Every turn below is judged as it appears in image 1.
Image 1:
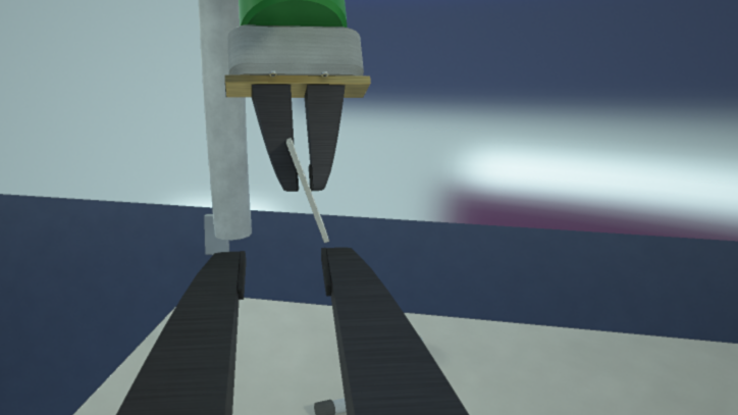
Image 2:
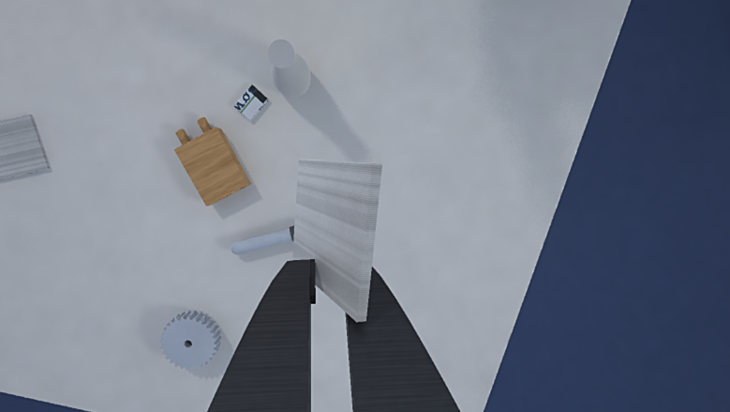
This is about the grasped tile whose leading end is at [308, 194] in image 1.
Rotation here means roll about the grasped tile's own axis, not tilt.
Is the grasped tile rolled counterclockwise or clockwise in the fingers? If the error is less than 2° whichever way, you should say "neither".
Counterclockwise
